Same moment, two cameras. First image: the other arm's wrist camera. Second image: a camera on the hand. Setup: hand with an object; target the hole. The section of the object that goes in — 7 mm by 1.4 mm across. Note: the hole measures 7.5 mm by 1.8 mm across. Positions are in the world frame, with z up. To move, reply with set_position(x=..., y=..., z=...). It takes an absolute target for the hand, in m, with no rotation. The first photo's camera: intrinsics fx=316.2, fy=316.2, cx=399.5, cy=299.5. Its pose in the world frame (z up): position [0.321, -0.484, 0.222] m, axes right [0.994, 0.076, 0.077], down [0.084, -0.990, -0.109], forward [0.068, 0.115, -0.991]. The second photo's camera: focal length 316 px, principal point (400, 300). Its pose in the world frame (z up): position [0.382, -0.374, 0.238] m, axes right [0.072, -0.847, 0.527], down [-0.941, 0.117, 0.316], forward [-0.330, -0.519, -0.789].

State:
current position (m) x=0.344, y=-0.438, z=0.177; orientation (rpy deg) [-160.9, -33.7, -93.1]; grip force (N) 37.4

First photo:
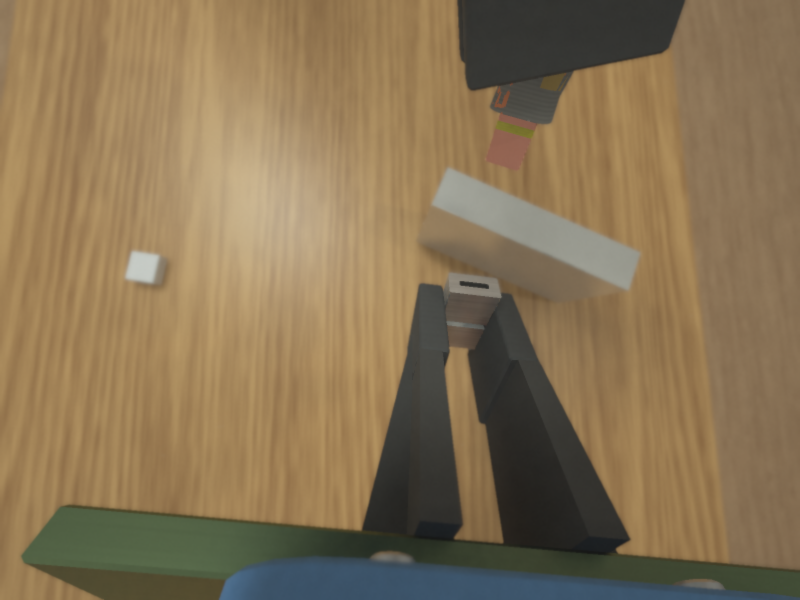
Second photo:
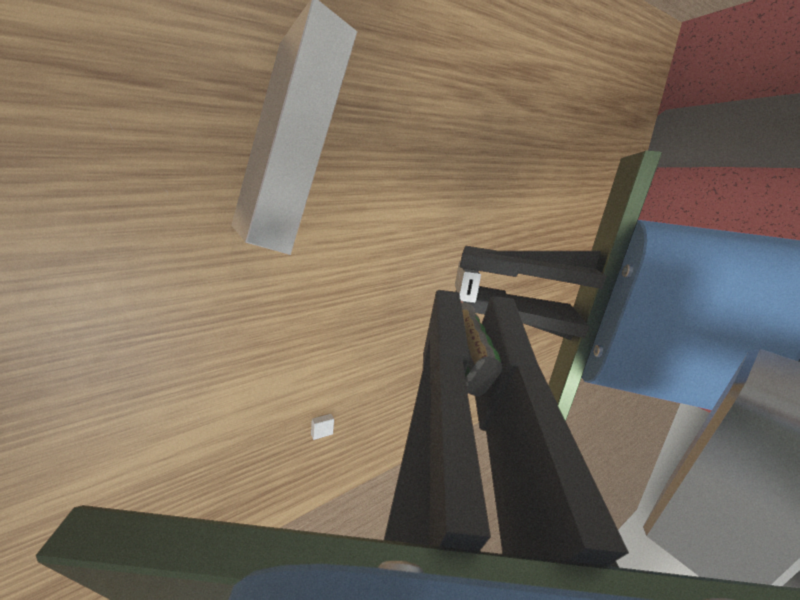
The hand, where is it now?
x=0.344, y=-0.438, z=0.177
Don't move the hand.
set_position(x=0.344, y=-0.438, z=0.177)
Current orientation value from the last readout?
[-160.9, -33.7, -93.1]
